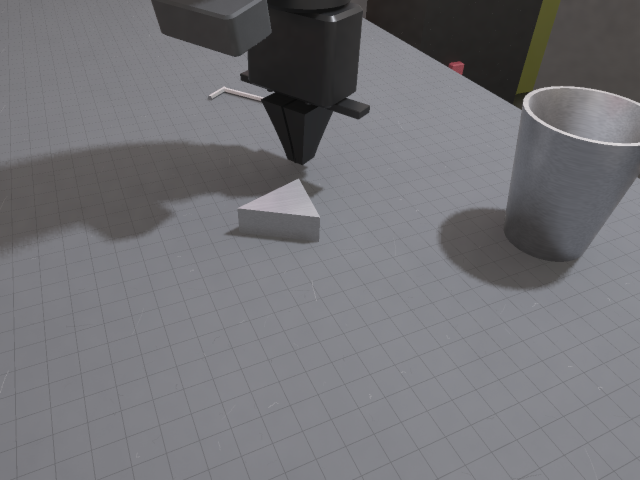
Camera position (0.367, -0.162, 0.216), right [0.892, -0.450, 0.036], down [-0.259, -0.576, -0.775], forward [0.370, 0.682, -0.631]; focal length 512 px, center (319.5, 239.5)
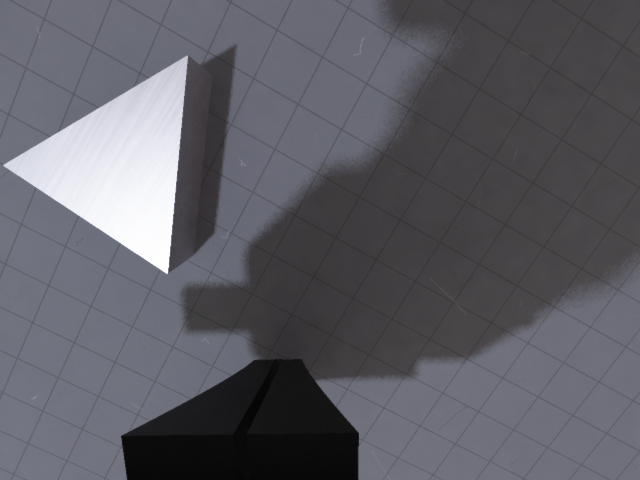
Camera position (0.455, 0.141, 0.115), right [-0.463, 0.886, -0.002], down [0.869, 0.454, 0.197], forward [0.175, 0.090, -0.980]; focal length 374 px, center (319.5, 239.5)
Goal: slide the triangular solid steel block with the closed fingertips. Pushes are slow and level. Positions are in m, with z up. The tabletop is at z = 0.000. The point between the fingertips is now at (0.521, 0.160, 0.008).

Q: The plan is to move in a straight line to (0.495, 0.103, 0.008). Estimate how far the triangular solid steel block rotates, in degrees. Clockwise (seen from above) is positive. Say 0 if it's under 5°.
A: 22
